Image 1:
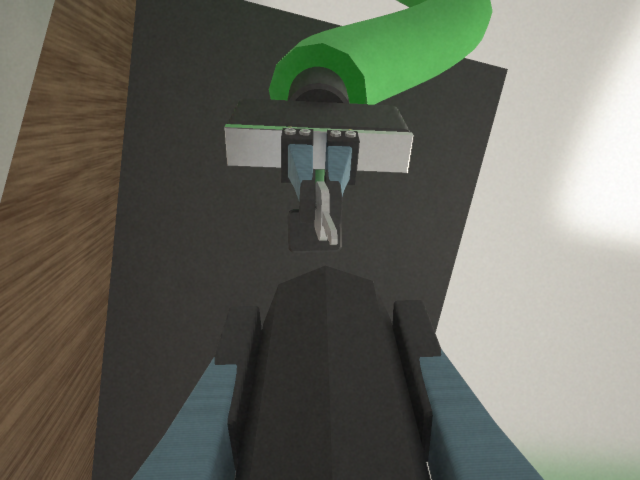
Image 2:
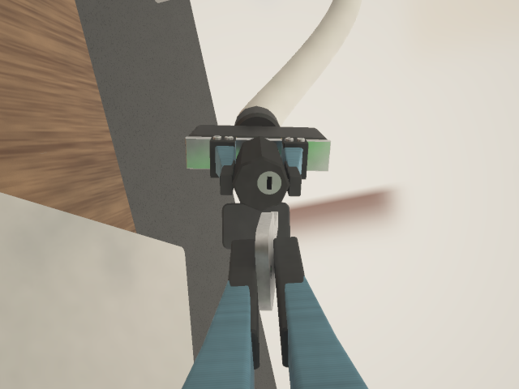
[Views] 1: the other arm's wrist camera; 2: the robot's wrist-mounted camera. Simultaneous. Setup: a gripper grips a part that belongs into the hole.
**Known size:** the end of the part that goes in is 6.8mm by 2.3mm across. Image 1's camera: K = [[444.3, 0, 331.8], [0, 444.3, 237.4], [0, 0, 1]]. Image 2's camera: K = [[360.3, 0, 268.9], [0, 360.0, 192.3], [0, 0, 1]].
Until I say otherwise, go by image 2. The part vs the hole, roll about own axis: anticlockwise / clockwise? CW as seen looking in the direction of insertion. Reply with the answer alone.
Anticlockwise

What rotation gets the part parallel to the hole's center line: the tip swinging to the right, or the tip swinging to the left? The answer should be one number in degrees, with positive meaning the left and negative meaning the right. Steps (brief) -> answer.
Tip at (275, 215)
30 mm back along its center line: (268, 249)
If it were straight, that would be at (281, 254)
The difference has a component of 11.5 px to the left
At about 3.36 px/mm, that's 11.5 / 3.36 = 3.4 mm
Its back end leans asin(3.4 / 30) = 7° that way, so its tip points to the right
Answer: 7

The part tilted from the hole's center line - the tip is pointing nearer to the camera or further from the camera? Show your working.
Tip at (275, 215)
30 mm back along its center line: (268, 249)
If it were straight, that would be at (281, 254)
The difference has a component of 6.9 px nearer to the camera
At about 2.98 px/mm, that's 6.9 / 2.98 = 2.3 mm
Its back end leans asin(2.3 / 30) = 4° that way, so its tip points further from the camera
Answer: Further

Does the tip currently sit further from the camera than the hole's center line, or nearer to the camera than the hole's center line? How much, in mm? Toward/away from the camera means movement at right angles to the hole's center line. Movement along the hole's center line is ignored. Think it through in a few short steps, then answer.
Image 2: tip at (275, 215), hole at (269, 182)
Image 1: tip at (334, 241), hole at (344, 322)
Let g be the gap along the axis, d the offset away from image 2's camera, and s the offset to the right in image 2
s ≈ 0.4 mm
In image 2 it looks 12.4 mm out along the axis: 0.31 g + 0.95 d = 12.4
In image 1 it looks 29.3 mm out along the axis: 0.59 g + 0.78 d - 0.19 s = 29.3
Solving: g = 57.2 mm, d = -5.6 mm
Answer: 5.6 mm nearer
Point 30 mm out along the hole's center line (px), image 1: (339, 263)
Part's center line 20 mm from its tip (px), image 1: (326, 223)
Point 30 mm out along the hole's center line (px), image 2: (272, 203)
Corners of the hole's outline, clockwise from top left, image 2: (267, 176), (272, 176), (271, 189), (266, 189)
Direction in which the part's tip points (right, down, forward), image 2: [0.08, -0.28, 0.96]
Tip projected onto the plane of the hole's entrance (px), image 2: (268, 173)
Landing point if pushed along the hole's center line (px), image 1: (342, 339)

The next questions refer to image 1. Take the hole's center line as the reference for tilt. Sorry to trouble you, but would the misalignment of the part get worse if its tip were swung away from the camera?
No
